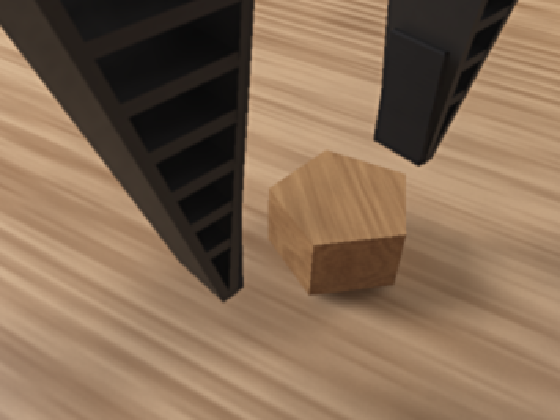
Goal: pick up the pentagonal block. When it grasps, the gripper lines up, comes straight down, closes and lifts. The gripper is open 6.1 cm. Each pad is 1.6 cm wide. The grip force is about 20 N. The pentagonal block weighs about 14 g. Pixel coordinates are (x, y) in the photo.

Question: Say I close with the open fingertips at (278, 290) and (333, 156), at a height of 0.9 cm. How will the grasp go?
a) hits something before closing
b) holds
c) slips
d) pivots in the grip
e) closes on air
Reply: b
